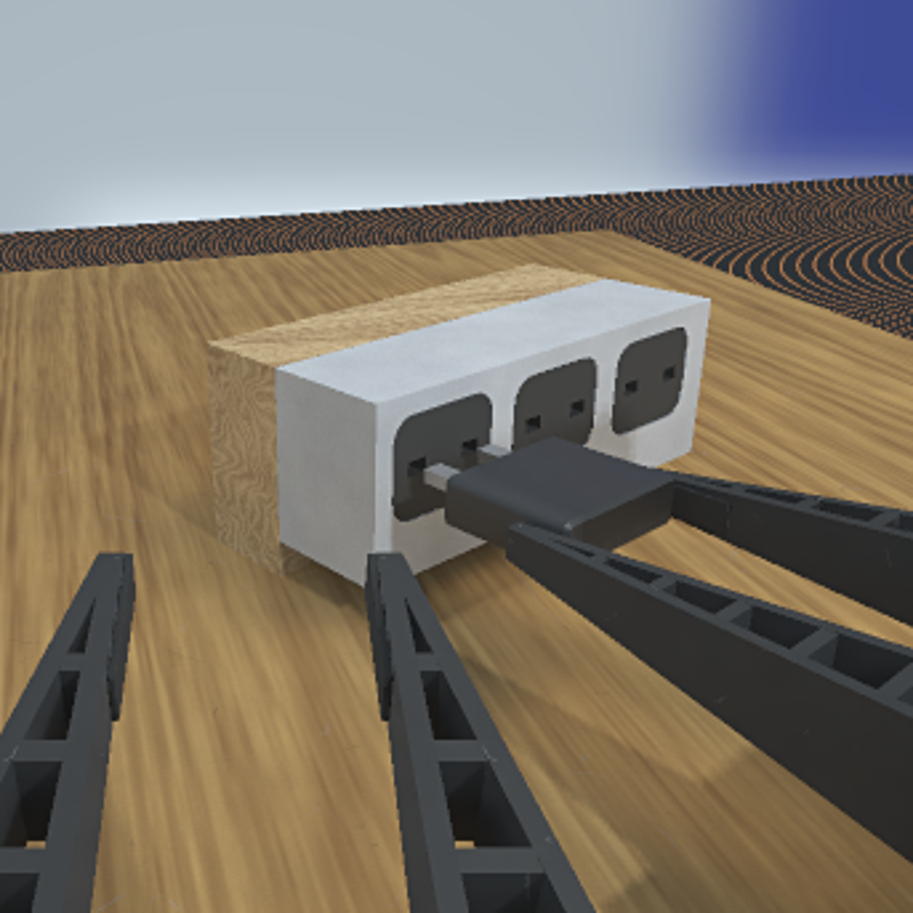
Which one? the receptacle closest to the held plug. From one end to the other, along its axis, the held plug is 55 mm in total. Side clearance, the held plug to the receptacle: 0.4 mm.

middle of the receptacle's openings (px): [443, 457]
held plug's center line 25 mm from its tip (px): [527, 488]
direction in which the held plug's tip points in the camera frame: [-0.61, -0.28, 0.74]
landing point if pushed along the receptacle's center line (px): [443, 456]
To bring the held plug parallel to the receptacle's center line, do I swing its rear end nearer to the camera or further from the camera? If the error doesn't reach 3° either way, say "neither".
neither
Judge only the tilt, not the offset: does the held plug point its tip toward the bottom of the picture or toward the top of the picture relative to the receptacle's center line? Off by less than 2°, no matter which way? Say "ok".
ok
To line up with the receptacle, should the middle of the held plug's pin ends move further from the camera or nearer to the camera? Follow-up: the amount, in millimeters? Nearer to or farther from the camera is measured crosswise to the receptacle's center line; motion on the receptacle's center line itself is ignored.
0.0 mm
